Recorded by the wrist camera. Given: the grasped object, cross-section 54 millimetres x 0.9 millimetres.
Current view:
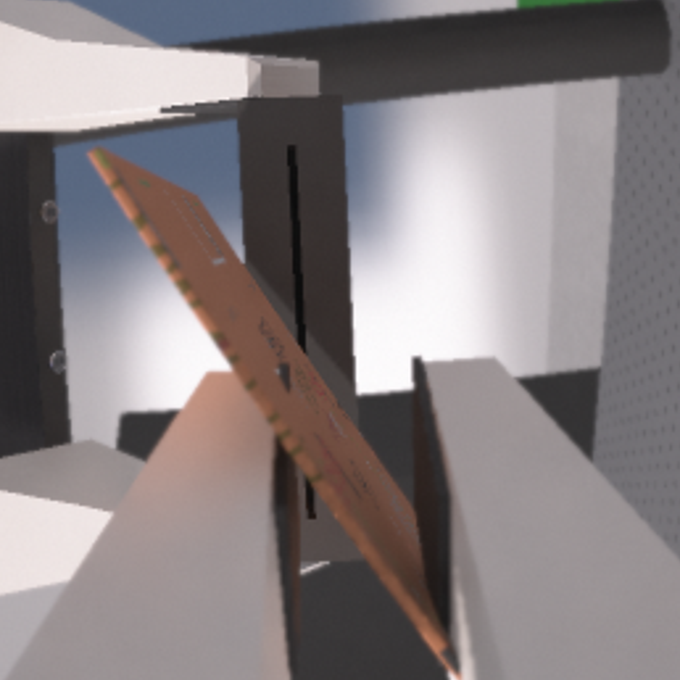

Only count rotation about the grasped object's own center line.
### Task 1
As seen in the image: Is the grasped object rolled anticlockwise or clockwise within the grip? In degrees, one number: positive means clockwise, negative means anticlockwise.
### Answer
-31
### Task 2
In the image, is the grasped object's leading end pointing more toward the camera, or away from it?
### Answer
away
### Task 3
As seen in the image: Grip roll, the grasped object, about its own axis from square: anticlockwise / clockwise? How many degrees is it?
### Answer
31 degrees anticlockwise
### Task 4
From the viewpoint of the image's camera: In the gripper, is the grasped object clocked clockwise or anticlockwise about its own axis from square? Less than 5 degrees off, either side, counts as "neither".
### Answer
anticlockwise
